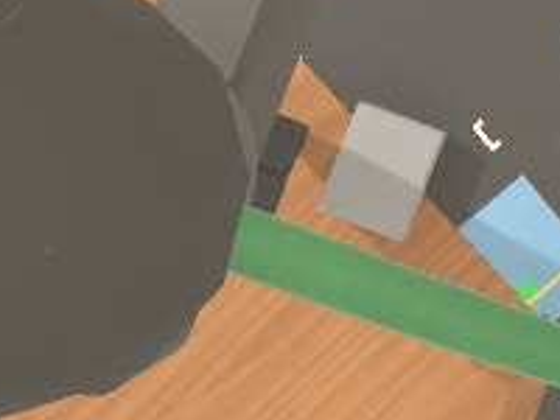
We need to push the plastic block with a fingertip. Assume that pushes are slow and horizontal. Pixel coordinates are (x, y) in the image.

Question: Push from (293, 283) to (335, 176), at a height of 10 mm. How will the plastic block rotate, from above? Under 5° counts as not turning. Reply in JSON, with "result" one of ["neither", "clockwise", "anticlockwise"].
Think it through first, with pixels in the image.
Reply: In the image, it goes mostly up.
The center of mass is at (382, 170).
The push's line passes left of the center of mass.
Pushing up, left of the center of mass, turns it clockwise.
Answer: {"result": "clockwise"}
